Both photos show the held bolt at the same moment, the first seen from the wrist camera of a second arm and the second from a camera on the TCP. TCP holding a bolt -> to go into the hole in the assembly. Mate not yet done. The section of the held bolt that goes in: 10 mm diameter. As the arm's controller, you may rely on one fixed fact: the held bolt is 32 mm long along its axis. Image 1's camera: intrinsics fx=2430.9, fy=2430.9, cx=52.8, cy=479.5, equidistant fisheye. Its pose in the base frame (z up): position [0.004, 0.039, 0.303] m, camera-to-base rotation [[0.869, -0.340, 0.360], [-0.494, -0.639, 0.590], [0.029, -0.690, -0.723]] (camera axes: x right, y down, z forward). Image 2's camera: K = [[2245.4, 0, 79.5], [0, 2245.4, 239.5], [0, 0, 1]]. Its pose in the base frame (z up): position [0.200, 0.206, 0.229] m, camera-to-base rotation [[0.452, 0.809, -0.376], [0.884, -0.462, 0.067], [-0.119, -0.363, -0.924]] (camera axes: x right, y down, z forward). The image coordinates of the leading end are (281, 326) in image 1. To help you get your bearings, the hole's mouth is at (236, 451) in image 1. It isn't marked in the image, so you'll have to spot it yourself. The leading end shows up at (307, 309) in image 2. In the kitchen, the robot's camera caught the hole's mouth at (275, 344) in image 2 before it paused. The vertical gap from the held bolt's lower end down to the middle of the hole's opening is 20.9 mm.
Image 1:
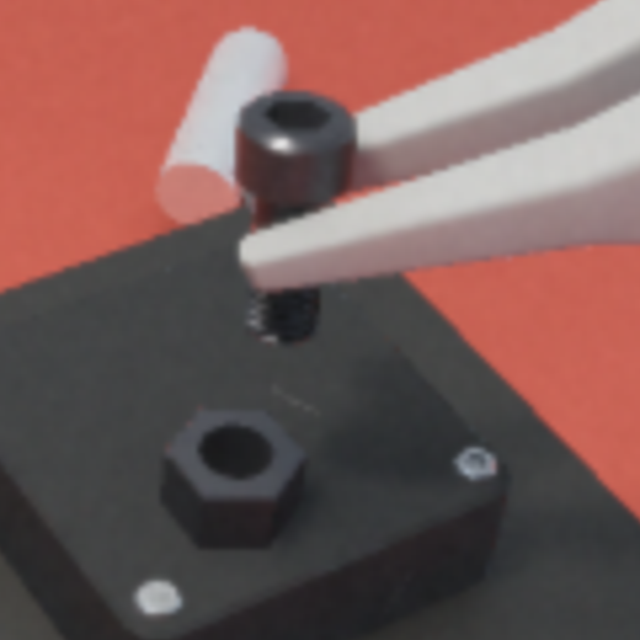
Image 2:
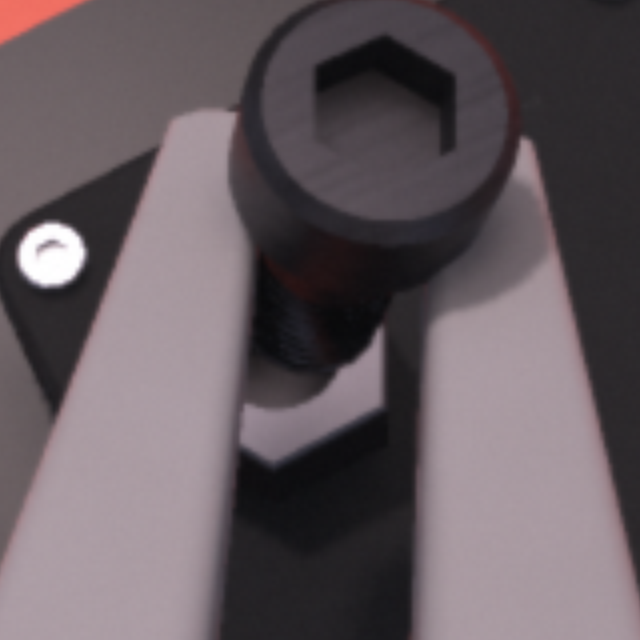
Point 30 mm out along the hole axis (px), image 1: (254, 290)
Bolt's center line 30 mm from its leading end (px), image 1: (296, 129)
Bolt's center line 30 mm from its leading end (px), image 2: (378, 123)
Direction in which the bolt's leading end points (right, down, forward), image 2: [-0.04, 0.37, 0.93]
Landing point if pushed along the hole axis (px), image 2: (314, 400)
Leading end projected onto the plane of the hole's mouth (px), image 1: (267, 436)
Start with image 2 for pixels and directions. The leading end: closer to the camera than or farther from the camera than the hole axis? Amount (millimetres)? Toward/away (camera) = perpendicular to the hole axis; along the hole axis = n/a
Closer, 4.8 mm
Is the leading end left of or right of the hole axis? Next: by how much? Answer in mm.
Right, 2.5 mm
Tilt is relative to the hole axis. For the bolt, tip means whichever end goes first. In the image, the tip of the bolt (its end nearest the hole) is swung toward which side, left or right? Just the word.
left
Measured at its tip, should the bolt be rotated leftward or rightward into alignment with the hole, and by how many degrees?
Rightward, 9°
